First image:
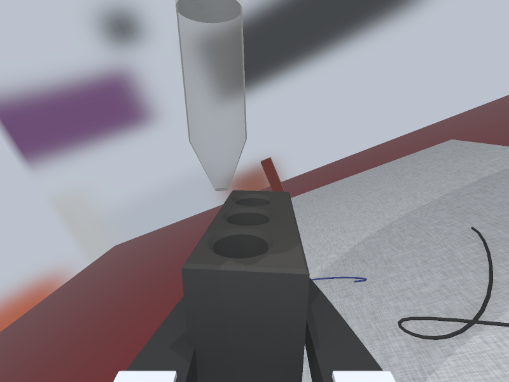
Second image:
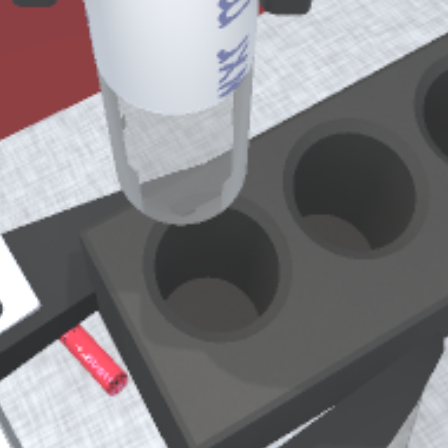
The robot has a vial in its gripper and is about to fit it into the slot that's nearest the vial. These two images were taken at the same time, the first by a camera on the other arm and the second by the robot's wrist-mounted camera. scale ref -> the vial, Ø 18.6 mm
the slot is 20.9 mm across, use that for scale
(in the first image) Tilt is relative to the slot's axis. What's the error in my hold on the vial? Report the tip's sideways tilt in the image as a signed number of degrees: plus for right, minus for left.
2°
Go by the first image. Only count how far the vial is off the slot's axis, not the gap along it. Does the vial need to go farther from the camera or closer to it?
Farther from the camera, by 2.2 mm.
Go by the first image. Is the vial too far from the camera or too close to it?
Too close to the camera, by 2.2 mm.
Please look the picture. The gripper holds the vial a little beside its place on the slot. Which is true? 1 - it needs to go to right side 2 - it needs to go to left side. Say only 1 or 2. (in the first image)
1
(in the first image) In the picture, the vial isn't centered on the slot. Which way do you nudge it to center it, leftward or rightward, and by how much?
Rightward, 6.5 mm
